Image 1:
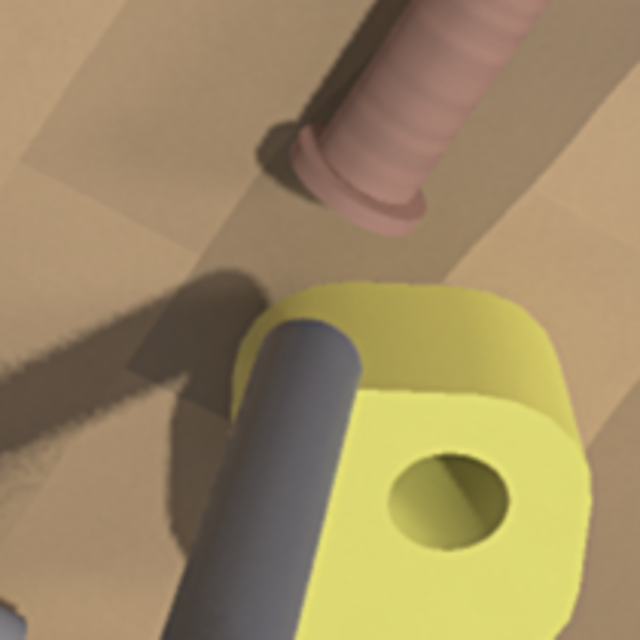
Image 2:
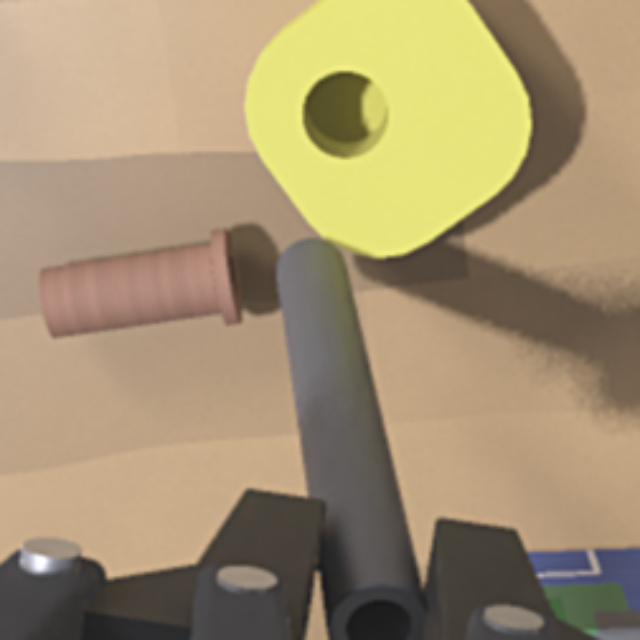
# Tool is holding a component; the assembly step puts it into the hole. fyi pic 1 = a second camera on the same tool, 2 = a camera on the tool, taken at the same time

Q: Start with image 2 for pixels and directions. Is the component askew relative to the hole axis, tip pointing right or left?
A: left
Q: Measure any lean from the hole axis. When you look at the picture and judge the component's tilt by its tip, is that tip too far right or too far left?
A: The tip is too far left.
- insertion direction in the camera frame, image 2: [0.01, -0.34, 0.94]
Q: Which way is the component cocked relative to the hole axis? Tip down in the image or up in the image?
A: up
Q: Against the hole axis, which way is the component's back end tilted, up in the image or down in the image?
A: down
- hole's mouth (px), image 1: (448, 502)
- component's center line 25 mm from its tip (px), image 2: (326, 350)
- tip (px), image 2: (311, 270)
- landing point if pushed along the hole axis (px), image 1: (309, 356)
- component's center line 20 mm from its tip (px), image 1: (270, 496)
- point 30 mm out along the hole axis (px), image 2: (342, 147)
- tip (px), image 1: (309, 363)
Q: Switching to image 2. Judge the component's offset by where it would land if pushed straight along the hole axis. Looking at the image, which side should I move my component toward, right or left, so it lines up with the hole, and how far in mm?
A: Right, 4.6 mm
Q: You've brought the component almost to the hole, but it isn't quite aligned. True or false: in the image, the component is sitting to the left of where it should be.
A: True
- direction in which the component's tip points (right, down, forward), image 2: [-0.10, -0.50, 0.86]
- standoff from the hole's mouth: 1.1 mm
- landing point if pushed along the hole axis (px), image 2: (311, 269)
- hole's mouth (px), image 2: (345, 115)
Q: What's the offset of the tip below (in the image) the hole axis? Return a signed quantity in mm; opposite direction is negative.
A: 20.7
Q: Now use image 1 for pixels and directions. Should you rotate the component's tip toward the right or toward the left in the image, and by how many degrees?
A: Toward the left, 11°
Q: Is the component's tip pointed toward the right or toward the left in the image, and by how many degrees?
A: Toward the right, 11°
